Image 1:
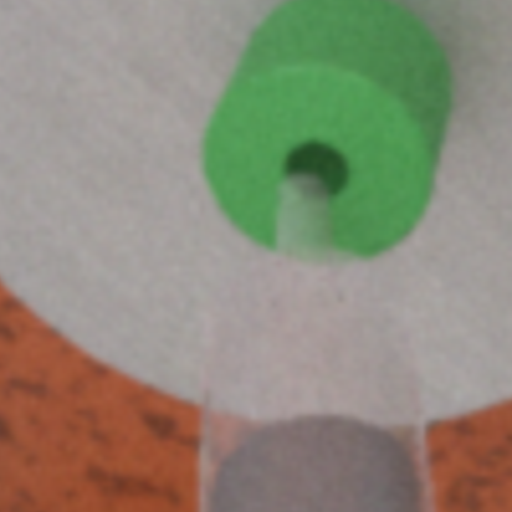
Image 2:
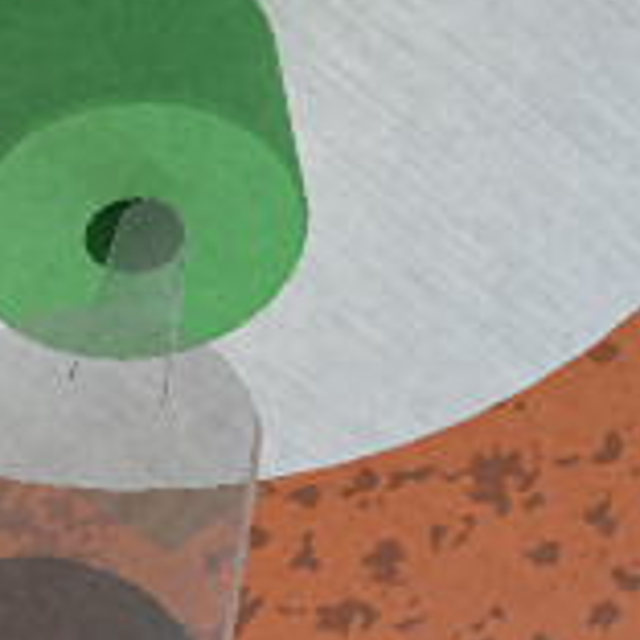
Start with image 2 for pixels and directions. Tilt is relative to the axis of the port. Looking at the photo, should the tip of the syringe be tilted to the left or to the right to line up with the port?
To the left.
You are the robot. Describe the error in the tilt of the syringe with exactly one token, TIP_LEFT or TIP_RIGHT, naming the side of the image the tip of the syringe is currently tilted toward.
TIP_RIGHT
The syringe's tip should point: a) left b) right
a
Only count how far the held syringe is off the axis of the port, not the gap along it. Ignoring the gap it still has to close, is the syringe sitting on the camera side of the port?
Yes
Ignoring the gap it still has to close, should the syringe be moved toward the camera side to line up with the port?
No
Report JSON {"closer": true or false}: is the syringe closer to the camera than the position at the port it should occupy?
{"closer": true}
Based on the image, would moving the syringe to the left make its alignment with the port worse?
No
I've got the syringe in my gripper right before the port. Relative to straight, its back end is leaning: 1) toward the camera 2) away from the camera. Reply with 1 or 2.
1
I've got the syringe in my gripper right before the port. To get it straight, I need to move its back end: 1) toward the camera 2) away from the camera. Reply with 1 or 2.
2
